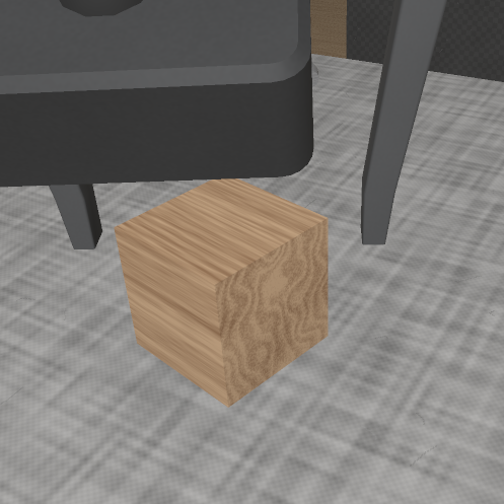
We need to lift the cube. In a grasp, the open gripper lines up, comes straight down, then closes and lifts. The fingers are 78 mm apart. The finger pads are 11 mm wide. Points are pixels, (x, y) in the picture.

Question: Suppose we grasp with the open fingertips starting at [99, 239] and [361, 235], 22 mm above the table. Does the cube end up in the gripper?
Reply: No
